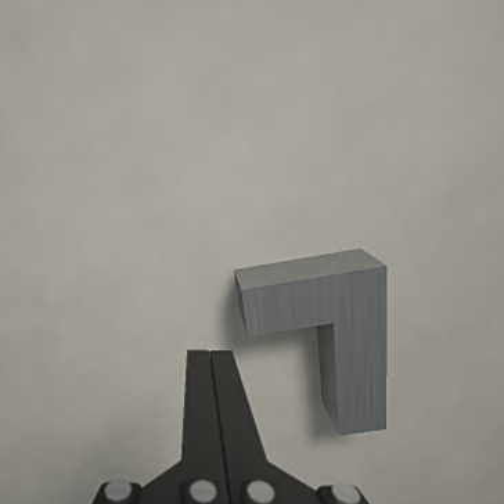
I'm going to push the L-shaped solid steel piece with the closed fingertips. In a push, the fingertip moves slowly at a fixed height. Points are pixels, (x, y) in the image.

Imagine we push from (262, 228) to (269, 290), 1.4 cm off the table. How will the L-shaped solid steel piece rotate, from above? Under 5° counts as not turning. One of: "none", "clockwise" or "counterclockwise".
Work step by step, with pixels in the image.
In the image, it goes mostly down.
The center of mass is at (329, 329).
The push's line passes left of the center of mass.
Pushing down, left of the center of mass, turns it counterclockwise.
Answer: counterclockwise
